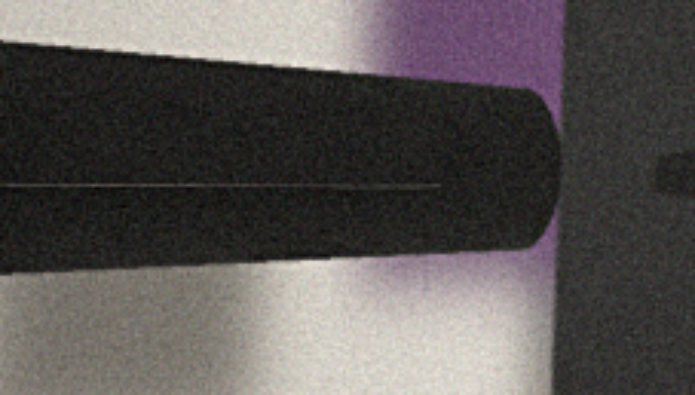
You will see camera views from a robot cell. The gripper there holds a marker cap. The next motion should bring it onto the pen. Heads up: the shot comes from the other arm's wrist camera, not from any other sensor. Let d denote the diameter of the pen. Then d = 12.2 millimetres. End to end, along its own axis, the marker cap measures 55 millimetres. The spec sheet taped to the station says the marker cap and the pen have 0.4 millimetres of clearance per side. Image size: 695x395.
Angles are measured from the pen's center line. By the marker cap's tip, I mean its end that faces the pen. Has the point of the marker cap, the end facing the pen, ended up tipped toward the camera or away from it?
Away from it
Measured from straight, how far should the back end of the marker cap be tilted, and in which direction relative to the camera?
22°, away from the camera
